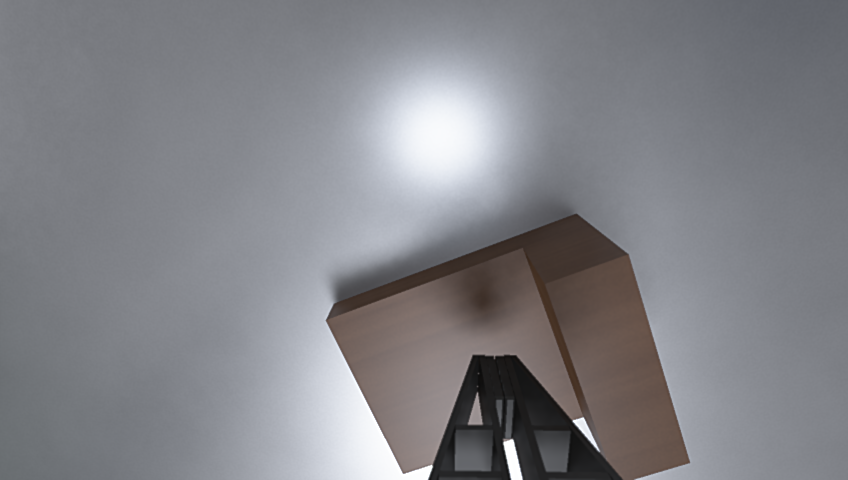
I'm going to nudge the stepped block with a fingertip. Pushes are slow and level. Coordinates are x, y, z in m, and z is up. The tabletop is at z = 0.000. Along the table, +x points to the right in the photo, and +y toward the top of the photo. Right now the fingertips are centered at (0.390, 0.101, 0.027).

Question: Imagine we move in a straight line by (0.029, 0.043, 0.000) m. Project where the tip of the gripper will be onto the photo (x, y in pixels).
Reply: (621, 215)

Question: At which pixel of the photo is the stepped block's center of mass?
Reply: (522, 349)

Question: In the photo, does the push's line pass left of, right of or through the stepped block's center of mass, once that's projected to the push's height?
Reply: Left of it

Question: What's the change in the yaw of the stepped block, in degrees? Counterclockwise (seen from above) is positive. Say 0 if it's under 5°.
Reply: -29

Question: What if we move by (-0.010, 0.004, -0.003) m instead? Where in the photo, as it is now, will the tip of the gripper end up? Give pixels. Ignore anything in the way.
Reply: (457, 353)

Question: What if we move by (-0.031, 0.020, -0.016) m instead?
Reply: (381, 280)

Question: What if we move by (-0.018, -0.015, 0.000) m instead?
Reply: (425, 420)
